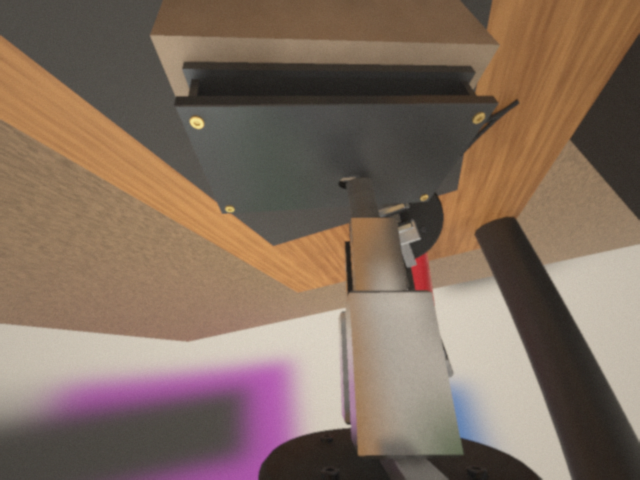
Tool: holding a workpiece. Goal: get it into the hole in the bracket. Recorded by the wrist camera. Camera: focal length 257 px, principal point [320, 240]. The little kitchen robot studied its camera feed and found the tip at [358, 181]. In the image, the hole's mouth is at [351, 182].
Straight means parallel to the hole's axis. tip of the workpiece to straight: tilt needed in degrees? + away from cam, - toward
+8°
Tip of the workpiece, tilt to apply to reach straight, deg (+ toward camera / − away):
-8°
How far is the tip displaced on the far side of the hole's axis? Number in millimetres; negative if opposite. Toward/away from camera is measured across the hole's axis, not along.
0.0
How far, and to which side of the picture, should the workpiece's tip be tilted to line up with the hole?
3° to the left
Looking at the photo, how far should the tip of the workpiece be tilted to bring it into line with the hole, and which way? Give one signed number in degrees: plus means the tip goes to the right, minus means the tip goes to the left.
-3°
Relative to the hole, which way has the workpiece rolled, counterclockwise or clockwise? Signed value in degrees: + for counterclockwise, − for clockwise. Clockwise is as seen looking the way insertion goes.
5
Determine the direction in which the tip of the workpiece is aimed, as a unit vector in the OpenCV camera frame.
[-0.12, -0.93, 0.34]
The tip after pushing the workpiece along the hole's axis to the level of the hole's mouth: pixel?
[358, 180]
